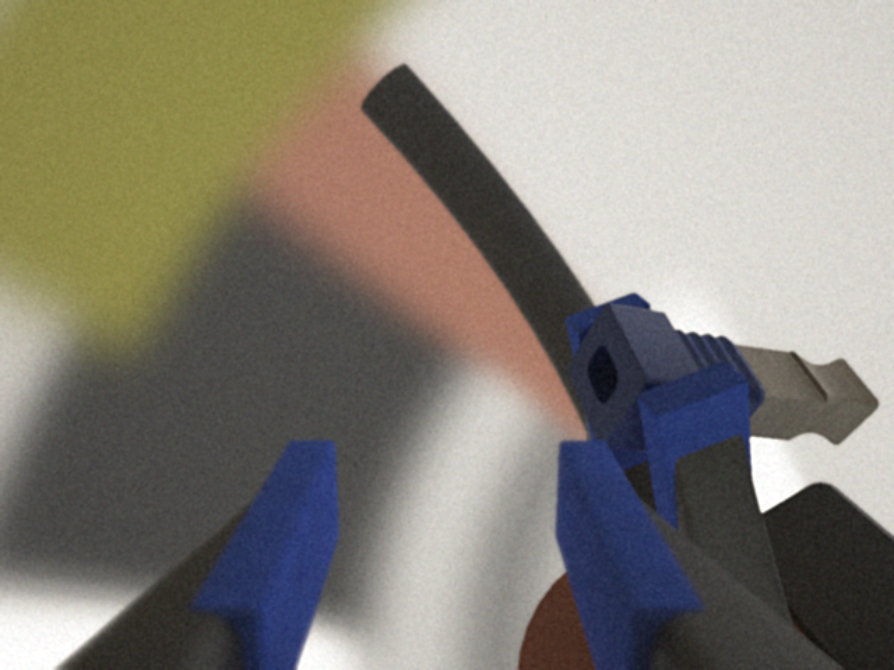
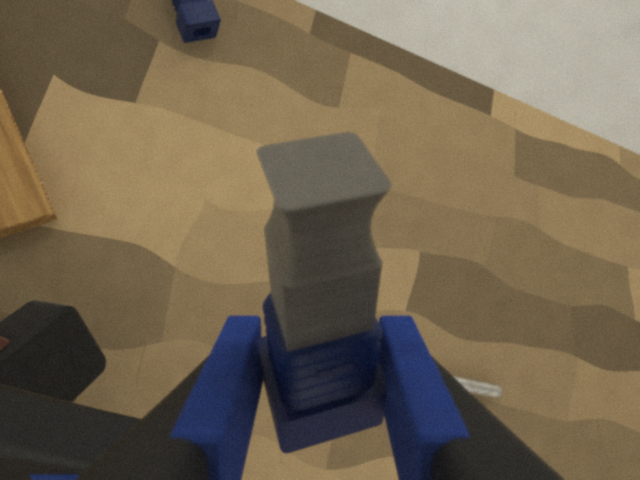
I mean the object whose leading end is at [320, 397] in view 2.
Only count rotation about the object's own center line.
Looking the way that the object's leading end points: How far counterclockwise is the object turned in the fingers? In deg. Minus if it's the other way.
+17

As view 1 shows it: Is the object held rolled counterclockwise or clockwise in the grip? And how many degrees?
Clockwise, 17 degrees
